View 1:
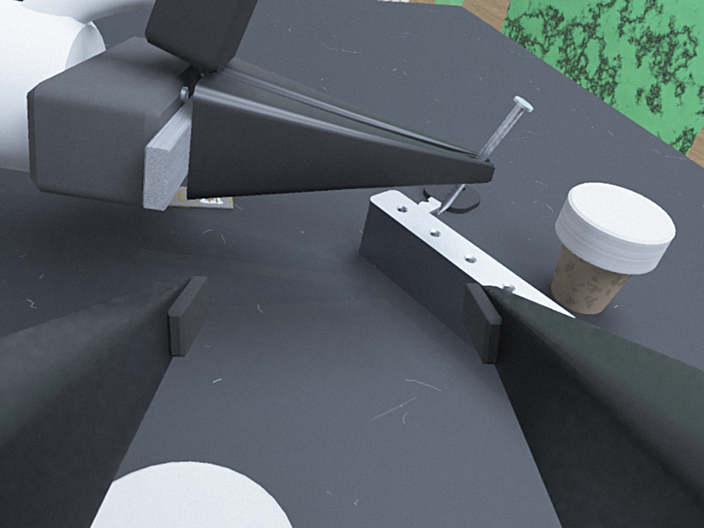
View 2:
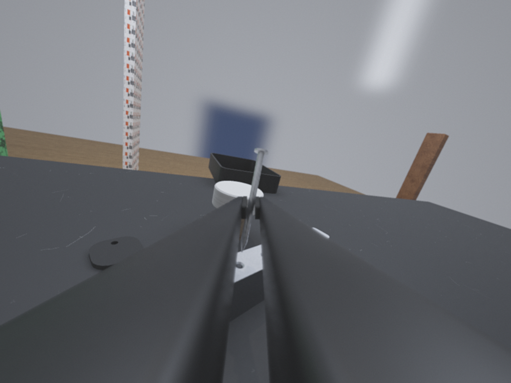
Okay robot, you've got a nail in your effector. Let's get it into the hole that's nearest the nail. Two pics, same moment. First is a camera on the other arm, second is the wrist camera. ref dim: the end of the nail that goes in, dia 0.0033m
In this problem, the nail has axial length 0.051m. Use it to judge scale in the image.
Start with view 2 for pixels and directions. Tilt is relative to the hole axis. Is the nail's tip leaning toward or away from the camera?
It's leaning toward the camera.
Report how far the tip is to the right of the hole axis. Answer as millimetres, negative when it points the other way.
0
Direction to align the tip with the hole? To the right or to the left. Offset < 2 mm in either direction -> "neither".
neither
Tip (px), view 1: (437, 213)
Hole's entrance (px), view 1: (434, 233)
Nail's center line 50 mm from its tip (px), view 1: (522, 105)
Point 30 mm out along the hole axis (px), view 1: (455, 165)
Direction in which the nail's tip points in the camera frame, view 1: [-0.50, 0.69, 0.52]
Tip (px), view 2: (241, 252)
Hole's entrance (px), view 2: (239, 265)
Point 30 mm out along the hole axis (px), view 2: (252, 211)
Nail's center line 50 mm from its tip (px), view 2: (261, 152)
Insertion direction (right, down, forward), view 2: [-0.22, 0.93, 0.29]
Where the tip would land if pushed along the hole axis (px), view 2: (238, 266)
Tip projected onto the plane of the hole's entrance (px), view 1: (432, 232)
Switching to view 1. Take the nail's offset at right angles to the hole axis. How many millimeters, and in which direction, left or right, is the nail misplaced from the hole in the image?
1 mm, left
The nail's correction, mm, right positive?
1 mm
